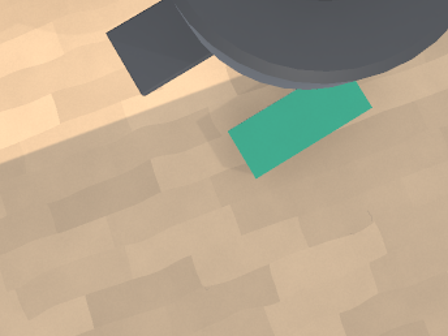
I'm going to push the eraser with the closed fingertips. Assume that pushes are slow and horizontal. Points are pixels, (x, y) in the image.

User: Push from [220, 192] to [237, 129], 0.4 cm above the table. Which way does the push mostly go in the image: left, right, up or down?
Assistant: up

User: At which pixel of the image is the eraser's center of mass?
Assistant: [298, 119]

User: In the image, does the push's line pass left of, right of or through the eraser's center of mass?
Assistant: Left of it

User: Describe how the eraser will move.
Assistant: It slides, and turns clockwise by about 20° (seen from above).
